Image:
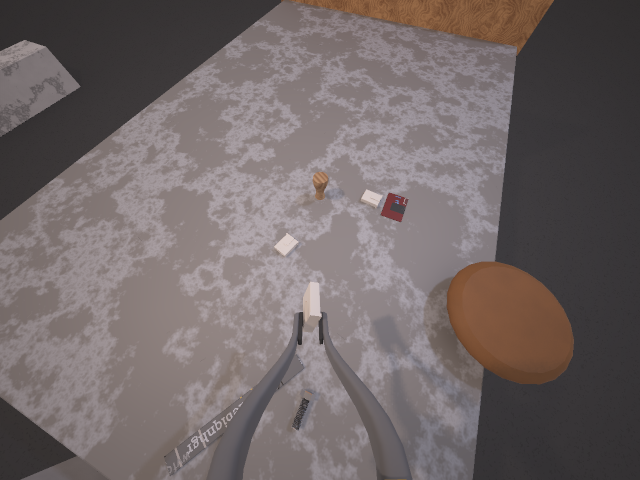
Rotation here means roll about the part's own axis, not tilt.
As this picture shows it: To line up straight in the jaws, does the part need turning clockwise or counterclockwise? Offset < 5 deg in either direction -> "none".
Counterclockwise
